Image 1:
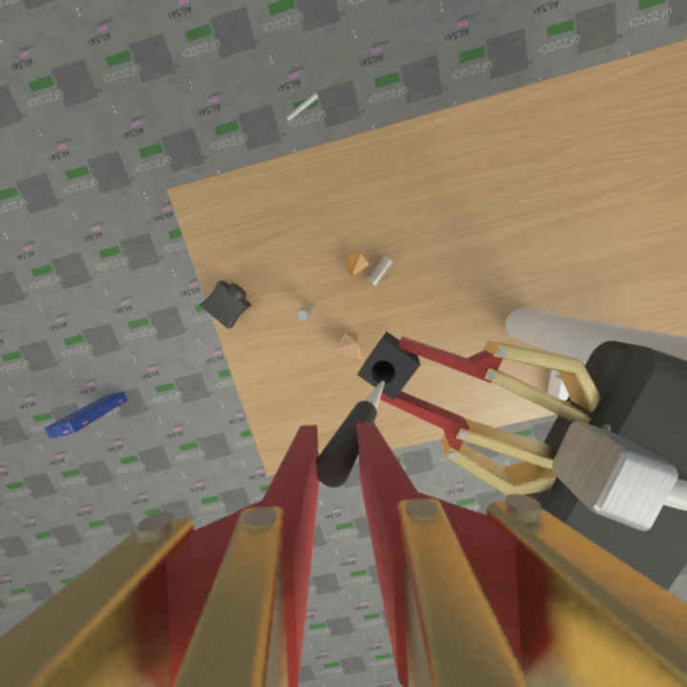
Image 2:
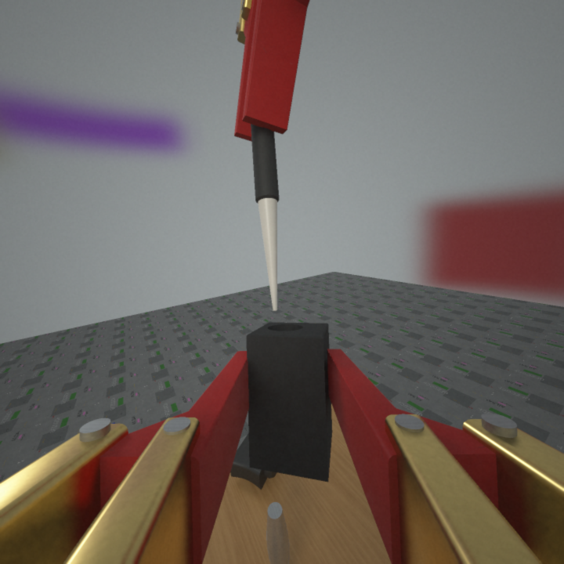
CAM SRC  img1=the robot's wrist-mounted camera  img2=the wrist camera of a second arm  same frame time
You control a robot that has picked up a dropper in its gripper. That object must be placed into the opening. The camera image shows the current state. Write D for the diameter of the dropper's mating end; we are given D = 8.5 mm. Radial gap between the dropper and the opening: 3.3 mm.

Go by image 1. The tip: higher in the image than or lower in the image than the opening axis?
lower
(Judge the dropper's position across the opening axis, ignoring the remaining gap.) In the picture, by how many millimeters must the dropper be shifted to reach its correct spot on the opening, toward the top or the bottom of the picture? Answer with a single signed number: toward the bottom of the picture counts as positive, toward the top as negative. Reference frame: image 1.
-4.4 mm
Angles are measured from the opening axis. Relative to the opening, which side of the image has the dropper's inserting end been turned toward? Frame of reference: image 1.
Right
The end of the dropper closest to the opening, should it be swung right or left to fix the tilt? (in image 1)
It should be swung left.
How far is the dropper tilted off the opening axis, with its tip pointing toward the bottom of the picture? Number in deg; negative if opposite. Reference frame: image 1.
-1
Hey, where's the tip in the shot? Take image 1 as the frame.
[382, 382]
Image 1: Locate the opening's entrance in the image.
[383, 372]
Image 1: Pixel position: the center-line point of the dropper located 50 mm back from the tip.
[364, 413]
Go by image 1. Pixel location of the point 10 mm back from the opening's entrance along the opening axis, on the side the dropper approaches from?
[382, 376]
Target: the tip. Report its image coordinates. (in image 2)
[275, 310]
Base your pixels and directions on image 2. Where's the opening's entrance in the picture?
[285, 327]
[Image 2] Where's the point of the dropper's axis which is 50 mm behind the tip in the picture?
[267, 196]
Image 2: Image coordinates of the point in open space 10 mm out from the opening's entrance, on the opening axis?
[284, 303]
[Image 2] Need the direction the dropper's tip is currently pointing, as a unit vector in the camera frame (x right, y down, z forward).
[0.07, 0.99, -0.12]
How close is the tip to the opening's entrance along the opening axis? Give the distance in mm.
7.5 mm
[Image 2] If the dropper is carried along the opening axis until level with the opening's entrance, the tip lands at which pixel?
[275, 328]
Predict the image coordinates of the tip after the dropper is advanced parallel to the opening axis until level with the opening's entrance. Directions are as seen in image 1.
[383, 379]
